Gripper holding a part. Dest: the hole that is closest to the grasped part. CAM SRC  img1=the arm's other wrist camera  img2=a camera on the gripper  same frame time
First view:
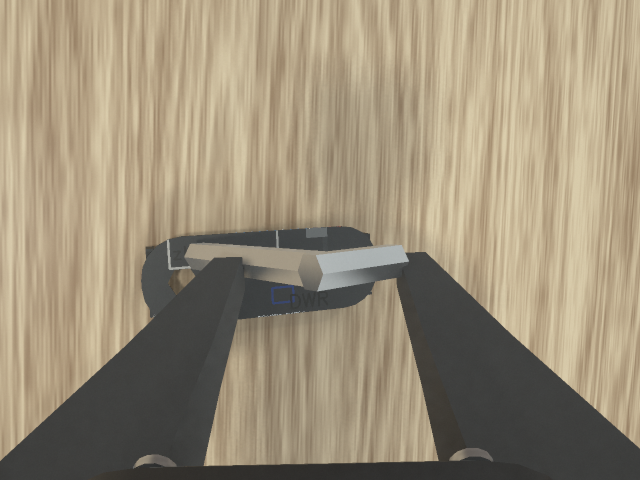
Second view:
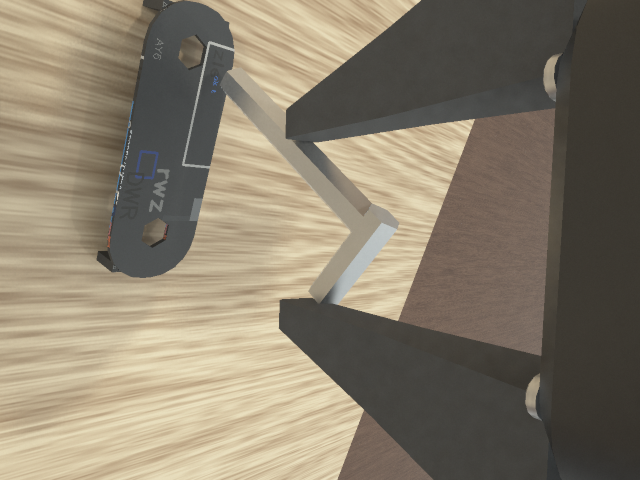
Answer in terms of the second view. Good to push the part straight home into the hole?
Not yet. Swing the part's rear end 21 degrees toward the top of the picture, pivoting on its tip. Shift the part 4 mm toward the top of the picture and 9 mm to the near side. Then slide it straight in.
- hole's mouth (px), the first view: [183, 282]
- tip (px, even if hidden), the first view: [196, 255]
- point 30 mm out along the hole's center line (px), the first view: [190, 297]
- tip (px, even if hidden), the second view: [232, 79]
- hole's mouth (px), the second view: [192, 52]
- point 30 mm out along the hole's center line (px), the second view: [263, 72]
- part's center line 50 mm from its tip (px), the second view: [335, 190]
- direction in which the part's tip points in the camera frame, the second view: [-0.59, -0.68, 0.44]
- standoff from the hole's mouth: 8 mm
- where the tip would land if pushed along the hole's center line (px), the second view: [215, 74]
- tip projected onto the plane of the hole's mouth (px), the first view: [194, 253]
